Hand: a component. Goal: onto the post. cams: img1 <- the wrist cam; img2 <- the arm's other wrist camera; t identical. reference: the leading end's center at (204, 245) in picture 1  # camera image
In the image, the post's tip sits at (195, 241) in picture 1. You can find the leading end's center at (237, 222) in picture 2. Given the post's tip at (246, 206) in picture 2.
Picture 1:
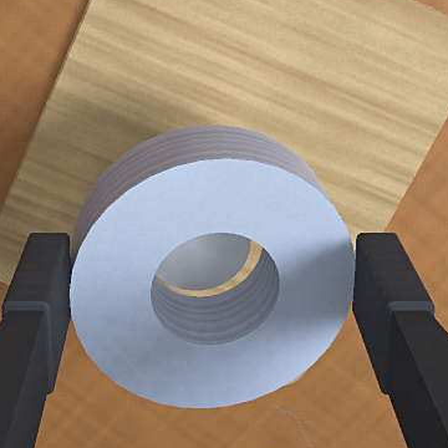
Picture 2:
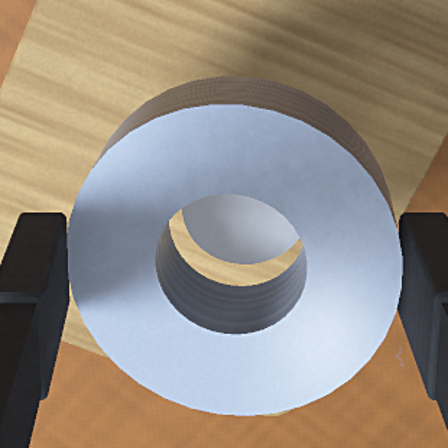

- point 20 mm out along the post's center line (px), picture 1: (197, 294)
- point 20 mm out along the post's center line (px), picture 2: (252, 266)
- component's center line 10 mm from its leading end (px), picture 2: (233, 249)
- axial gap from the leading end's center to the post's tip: 3.7 mm
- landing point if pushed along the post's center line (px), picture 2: (236, 212)
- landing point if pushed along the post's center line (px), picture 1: (204, 236)

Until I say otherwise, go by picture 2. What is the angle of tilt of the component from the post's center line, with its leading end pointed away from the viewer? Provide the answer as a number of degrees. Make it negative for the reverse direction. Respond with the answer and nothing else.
4

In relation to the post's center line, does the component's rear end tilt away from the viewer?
no

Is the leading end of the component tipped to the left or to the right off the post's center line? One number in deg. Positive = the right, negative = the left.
6

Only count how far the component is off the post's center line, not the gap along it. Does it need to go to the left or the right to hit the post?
right

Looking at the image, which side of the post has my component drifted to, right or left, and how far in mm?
Left, 1.9 mm

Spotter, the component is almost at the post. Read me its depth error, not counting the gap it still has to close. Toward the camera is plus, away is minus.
-1.0 mm

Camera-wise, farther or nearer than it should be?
Farther

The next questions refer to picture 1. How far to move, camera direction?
1.1 mm away from the camera.

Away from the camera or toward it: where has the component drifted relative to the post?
Toward it
